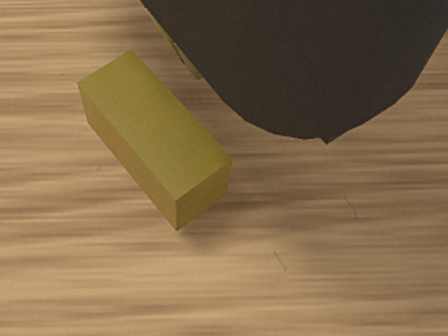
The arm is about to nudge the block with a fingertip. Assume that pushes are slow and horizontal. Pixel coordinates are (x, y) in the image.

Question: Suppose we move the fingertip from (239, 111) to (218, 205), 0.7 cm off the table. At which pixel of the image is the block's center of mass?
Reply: (153, 139)

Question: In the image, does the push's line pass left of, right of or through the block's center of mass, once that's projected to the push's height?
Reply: Right of it

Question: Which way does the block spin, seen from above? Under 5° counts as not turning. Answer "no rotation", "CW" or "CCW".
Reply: CW
